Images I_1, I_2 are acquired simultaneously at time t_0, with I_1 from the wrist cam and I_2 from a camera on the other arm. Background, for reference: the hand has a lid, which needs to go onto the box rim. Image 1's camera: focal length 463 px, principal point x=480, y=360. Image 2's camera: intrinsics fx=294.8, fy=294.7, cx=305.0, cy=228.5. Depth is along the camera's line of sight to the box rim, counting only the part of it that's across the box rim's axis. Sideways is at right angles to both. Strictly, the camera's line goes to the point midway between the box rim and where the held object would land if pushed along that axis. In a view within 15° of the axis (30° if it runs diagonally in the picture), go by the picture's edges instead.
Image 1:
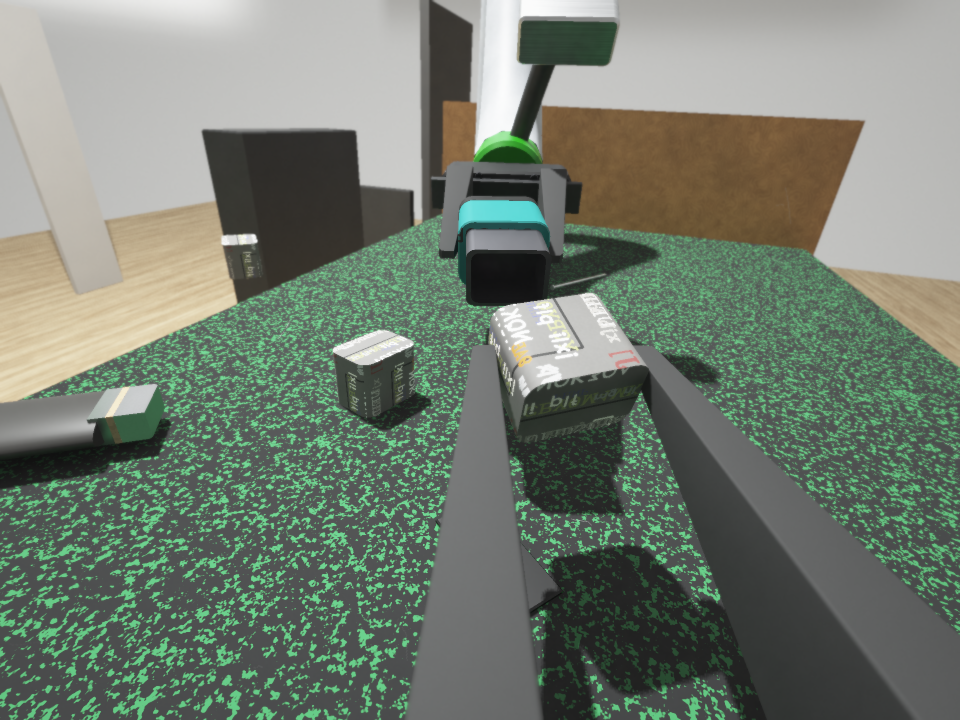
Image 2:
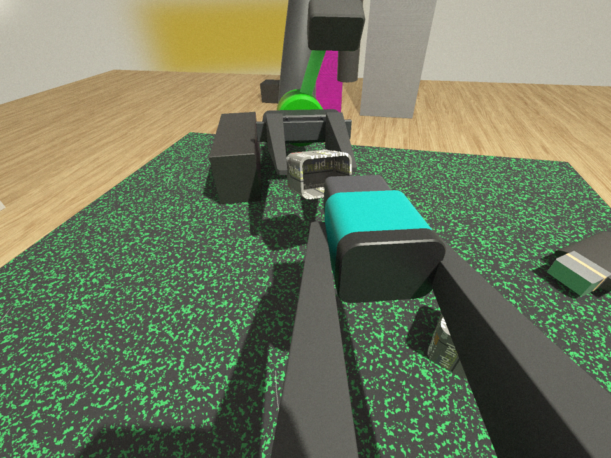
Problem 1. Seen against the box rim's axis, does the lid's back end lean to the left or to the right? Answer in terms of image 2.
Left

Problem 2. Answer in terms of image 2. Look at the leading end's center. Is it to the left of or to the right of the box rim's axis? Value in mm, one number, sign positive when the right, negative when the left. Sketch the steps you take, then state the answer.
Leading end at x=327, y=176, box rim at x=352, y=194
Gap along the axis ≈ 33.7 mm
Pushed straight on, it lands at x=336, y=201
Its miss has a component of 17.4 px to the left
Scale that way ≈ 1.83 px/mm
Offset = 17.4 / 1.83 = 9.5 mm
Answer: -9.5

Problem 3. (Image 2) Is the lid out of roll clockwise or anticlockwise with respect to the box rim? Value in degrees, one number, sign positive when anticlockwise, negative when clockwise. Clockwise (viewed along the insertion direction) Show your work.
Across its leading end, its midline runs from x=326, y=154 to x=327, y=197
Matched to the box rim, that would run from x=326, y=154 to x=327, y=197
So it's rolled about 0°
Answer: 0

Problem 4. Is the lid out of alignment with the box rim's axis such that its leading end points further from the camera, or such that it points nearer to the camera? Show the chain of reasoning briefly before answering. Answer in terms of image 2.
Leading end at x=327, y=176
30 mm back along its center line: x=310, y=170
If it were straight, that would be at x=320, y=159
The difference has a component of 4.6 px further from the camera
At about 1.27 px/mm, that's 4.6 / 1.27 = 3.6 mm
Its back end leans asin(3.6 / 30) = 7° that way, so its leading end points nearer to the camera
Answer: Nearer

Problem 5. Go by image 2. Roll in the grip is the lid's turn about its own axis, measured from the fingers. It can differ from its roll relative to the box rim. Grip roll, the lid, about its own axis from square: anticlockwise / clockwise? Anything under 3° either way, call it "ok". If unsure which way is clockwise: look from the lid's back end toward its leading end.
ok
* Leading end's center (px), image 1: x=542, y=331
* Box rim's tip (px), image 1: x=507, y=279
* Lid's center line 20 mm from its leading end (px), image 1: x=566, y=377
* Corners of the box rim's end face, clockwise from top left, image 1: x=465, y=249, x=552, y=250, x=546, y=306, x=465, y=305
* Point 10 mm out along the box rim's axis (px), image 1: x=509, y=290
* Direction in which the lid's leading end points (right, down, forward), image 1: [-0.28, -0.72, 0.64]
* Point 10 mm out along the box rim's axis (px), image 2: x=348, y=186
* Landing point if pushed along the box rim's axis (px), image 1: x=530, y=287

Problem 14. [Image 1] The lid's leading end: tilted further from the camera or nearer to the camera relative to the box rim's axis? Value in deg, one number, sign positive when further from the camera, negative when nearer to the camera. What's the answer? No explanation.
-18

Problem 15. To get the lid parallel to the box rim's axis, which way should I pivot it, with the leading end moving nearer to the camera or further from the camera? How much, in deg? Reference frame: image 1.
18° further
